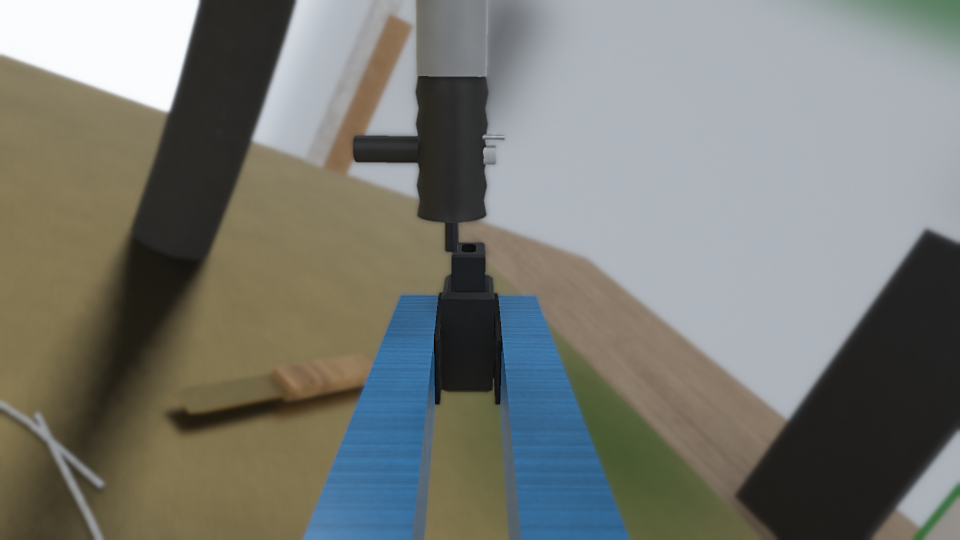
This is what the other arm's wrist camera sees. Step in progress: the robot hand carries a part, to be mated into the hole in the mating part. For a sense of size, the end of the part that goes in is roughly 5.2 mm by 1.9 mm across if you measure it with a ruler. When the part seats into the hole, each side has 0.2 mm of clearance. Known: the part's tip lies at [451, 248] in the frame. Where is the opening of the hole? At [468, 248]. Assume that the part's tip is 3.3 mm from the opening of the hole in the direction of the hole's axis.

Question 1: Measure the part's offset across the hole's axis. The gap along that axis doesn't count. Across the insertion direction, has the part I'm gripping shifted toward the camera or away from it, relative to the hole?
It has shifted toward the camera.
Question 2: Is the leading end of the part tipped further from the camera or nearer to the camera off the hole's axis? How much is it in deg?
0 degrees
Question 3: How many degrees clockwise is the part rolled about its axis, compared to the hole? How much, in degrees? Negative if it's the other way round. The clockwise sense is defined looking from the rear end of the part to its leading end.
2
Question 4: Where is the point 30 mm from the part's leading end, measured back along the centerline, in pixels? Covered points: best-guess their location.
[452, 33]
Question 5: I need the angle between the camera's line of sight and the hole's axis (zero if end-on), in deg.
75 degrees
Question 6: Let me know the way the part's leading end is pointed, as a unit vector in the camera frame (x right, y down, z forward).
[-0.01, 0.96, 0.28]
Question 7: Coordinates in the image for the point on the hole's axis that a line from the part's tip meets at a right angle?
[469, 229]
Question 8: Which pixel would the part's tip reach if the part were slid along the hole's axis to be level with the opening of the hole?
[451, 269]
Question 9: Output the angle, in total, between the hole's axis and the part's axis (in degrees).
0 degrees
